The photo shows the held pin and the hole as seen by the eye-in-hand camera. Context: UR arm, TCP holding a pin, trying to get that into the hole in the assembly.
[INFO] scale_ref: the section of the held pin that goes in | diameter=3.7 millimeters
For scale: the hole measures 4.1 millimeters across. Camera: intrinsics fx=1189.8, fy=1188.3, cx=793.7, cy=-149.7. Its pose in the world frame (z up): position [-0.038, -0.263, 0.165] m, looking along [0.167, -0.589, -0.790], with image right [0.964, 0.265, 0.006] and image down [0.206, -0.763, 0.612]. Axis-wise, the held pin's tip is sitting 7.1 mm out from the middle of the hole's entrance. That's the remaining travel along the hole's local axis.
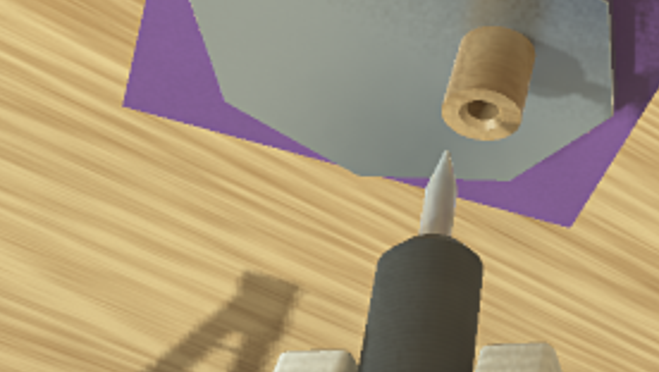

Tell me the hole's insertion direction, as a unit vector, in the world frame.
[0.00, 0.00, -1.00]
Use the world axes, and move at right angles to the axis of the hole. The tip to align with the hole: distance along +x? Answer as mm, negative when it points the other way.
3
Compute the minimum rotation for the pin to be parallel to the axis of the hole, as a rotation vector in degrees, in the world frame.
[1, -6, 0]
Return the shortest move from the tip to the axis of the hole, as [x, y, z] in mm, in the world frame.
[2.9, -0.9, 0.0]
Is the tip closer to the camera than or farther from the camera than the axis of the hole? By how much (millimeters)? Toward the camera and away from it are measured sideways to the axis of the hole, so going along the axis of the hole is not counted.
Closer, 1 mm
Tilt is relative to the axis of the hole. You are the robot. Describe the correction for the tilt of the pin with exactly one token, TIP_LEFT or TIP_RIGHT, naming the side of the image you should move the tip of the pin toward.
TIP_RIGHT
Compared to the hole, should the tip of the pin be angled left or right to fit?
Right.
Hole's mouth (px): [481, 115]
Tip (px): [447, 151]
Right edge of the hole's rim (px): [497, 118]
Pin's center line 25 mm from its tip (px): [420, 342]
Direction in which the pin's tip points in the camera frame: [-0.11, -0.62, 0.77]
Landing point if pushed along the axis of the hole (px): [459, 107]
